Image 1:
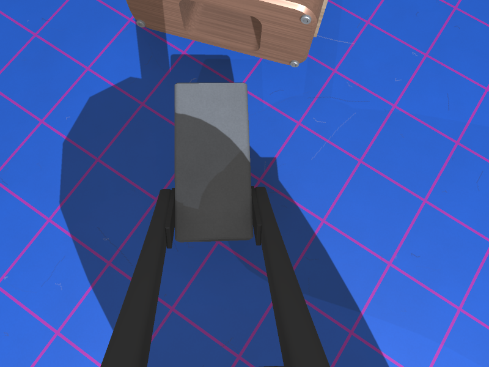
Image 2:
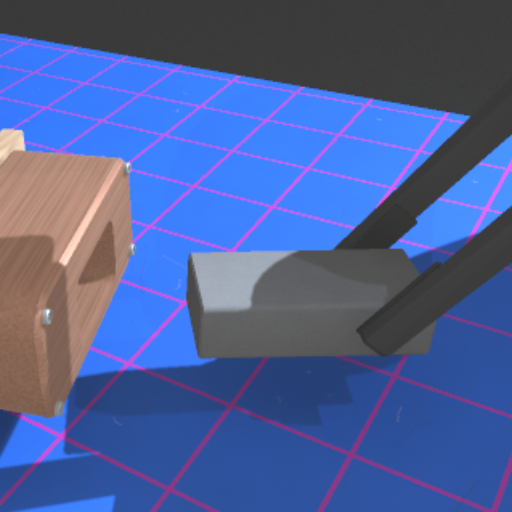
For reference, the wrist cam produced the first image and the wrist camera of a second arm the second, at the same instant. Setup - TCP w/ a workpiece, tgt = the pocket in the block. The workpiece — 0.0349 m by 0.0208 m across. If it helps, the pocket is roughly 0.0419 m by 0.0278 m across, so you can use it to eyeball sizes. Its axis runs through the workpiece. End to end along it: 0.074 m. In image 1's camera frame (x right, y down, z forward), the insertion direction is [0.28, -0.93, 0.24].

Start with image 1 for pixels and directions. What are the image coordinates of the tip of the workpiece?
[211, 91]

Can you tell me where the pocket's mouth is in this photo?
[221, 27]

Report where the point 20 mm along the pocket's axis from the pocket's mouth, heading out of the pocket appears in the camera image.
[209, 60]

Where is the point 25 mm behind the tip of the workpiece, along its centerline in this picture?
[212, 138]

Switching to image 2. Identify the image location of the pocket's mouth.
[97, 281]

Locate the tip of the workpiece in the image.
[193, 303]

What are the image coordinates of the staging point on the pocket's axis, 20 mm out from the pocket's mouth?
[155, 288]

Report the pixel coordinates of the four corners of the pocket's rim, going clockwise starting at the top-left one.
[112, 214], [116, 278], [82, 353], [75, 285]

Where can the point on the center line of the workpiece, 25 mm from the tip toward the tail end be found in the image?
[267, 302]

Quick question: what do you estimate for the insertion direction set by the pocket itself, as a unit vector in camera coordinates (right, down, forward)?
[-0.95, -0.10, 0.30]

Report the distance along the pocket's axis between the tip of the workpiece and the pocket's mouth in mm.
32 mm

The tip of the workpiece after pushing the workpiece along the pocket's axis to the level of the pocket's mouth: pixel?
[102, 292]

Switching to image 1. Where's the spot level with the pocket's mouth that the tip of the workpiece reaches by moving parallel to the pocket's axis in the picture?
[229, 38]

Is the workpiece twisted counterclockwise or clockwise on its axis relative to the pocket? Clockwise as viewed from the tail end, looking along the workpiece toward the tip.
clockwise

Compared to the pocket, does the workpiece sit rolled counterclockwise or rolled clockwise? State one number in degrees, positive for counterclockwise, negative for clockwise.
-4

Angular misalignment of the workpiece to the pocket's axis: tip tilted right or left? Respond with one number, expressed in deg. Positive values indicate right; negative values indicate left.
-18

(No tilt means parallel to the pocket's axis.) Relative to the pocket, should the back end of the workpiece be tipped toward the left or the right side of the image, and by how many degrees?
Toward the left side, 18 degrees

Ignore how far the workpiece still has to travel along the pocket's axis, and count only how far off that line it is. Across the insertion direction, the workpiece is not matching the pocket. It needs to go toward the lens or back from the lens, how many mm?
Toward the lens, 6 mm.

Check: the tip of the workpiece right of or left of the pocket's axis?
right

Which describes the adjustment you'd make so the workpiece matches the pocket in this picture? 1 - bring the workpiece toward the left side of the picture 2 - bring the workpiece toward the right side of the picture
1
